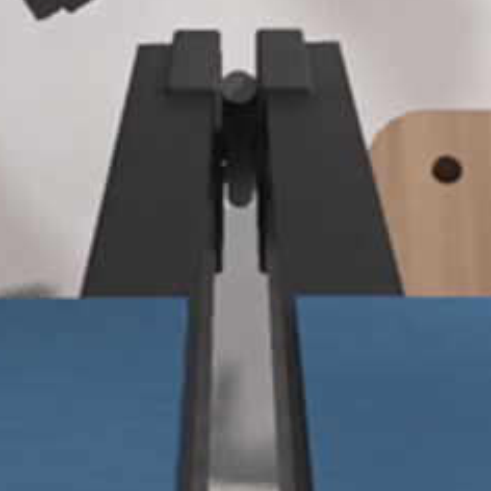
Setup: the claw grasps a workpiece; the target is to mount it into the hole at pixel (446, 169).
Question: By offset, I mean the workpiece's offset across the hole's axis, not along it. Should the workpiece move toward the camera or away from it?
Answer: away

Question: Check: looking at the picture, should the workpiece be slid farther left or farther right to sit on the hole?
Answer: Farther right

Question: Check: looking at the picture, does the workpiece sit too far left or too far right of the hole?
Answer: Too far left

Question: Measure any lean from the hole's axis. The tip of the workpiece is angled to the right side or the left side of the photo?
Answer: It is angled to the left side.

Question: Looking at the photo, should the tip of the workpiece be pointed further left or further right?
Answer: It should be pointed further right.

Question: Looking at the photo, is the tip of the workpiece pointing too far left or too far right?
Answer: It's pointing too far left.
